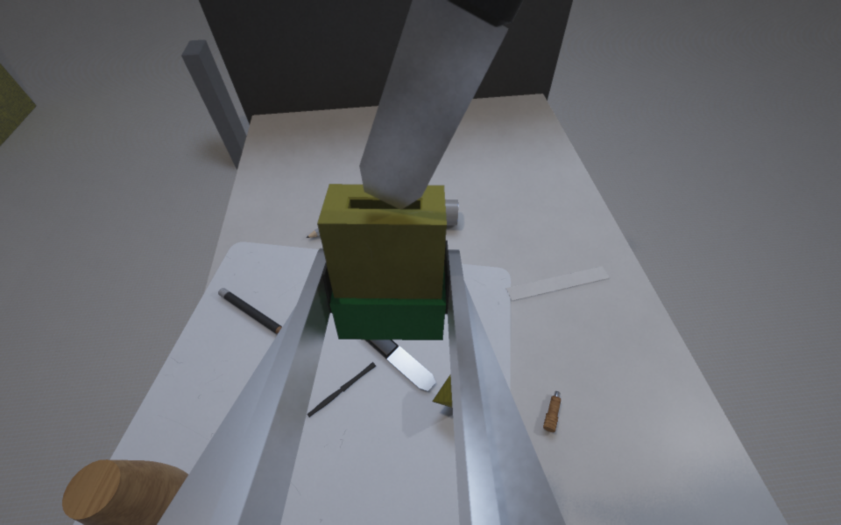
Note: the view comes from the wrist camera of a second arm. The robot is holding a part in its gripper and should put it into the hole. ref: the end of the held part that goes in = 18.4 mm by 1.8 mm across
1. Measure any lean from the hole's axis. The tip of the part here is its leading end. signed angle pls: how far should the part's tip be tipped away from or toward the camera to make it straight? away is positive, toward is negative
-9.3°

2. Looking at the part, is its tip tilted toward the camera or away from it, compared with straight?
away

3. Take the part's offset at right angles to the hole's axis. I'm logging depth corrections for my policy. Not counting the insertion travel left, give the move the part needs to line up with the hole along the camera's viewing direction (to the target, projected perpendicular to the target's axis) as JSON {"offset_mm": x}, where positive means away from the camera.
{"offset_mm": 3}

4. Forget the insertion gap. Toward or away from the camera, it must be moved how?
Away from the camera

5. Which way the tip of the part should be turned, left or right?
It should be turned to the right.

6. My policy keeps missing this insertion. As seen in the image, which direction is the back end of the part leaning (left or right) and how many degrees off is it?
Right, 19.7 degrees

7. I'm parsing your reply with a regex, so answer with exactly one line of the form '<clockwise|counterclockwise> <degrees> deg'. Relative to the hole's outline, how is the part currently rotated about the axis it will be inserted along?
clockwise 13.9 deg
